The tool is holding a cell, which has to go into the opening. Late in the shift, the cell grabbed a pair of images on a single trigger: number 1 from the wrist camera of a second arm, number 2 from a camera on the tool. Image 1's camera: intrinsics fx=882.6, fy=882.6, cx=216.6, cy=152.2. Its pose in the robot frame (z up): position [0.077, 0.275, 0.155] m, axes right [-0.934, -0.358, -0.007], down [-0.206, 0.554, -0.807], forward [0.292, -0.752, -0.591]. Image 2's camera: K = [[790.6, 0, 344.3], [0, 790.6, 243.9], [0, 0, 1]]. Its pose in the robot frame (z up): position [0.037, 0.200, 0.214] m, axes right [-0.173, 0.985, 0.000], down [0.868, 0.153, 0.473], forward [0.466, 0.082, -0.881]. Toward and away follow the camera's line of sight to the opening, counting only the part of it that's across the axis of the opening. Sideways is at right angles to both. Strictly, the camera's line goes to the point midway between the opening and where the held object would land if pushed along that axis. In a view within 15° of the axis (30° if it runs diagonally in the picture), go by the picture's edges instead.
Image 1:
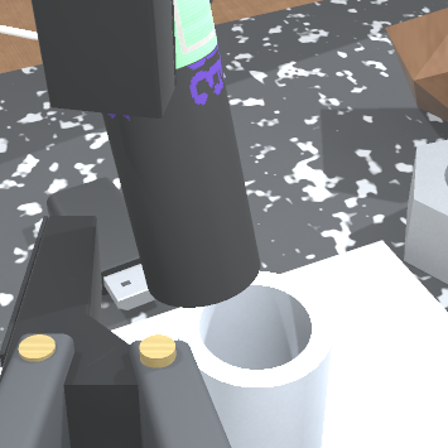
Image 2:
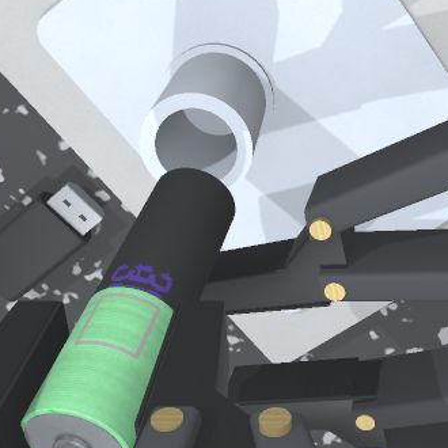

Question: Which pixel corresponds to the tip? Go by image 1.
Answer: [204, 275]
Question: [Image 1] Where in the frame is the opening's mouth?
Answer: [255, 325]
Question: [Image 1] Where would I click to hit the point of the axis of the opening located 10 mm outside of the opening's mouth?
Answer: [256, 281]
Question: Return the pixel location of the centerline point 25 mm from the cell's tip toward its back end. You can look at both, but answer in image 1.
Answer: [171, 133]
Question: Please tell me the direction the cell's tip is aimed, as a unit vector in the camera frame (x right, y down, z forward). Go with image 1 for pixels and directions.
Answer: [0.18, 0.89, 0.42]
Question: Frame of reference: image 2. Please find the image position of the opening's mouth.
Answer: [196, 147]
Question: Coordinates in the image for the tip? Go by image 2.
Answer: [195, 200]
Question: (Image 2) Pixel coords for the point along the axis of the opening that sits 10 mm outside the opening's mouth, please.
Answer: [188, 164]
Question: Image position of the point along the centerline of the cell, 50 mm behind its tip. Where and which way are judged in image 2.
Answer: [110, 374]
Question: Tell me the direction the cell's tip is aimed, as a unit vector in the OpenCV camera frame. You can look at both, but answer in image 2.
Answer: [0.15, -0.64, 0.75]
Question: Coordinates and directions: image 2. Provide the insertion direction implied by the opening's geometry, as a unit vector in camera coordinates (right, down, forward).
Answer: [0.00, -0.47, 0.88]
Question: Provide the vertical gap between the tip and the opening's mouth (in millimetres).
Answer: 10.9 mm
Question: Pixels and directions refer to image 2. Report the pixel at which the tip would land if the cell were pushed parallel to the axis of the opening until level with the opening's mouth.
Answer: [203, 181]
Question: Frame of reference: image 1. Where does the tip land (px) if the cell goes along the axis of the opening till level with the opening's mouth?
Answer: [205, 322]
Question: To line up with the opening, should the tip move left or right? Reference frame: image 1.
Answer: right
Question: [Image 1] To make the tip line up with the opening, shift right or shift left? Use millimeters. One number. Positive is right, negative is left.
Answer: 8.3
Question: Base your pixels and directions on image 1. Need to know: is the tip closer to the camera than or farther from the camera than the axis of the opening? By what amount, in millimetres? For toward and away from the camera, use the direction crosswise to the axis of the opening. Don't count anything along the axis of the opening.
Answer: farther, 0.5 mm
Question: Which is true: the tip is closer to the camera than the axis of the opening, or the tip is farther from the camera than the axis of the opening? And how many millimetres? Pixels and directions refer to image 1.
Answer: farther, 0.5 mm
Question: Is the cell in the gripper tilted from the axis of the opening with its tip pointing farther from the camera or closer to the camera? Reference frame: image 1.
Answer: closer
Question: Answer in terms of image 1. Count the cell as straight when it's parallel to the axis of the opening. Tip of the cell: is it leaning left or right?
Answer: Right.
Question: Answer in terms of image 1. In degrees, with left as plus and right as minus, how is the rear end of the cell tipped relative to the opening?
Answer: +10°
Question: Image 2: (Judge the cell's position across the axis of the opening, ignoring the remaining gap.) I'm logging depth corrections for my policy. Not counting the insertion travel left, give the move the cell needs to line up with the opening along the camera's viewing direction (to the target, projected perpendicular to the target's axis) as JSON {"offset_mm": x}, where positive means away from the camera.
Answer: {"offset_mm": -7.1}
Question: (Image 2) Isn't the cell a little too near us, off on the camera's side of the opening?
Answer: No
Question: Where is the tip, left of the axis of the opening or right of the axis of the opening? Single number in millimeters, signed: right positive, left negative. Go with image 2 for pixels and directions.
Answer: 4.4
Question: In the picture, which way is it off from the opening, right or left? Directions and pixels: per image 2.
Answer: right
